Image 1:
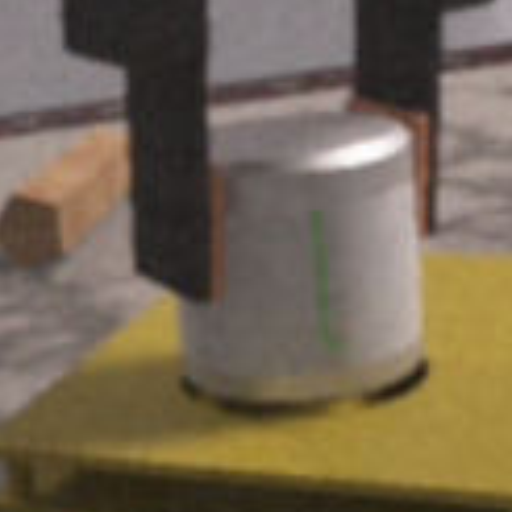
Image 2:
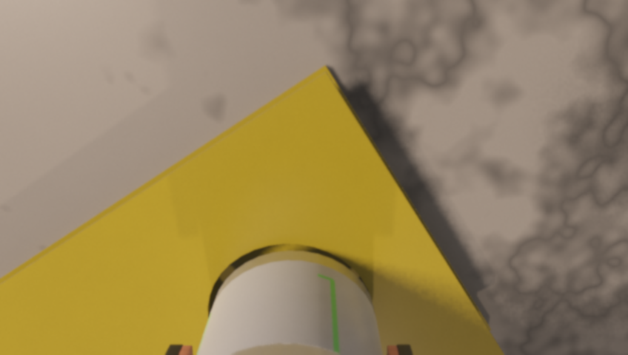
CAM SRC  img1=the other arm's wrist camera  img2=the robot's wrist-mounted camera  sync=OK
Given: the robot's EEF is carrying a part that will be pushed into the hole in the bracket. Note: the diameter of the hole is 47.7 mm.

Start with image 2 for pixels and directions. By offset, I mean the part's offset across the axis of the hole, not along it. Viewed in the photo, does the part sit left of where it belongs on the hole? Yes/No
No
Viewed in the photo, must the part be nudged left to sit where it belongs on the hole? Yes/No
Yes
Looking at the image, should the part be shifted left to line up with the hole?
Yes
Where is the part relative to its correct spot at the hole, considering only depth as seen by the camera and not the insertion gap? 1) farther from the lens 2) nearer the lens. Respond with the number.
2
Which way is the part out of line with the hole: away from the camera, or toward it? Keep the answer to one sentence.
It is out of line toward the camera.
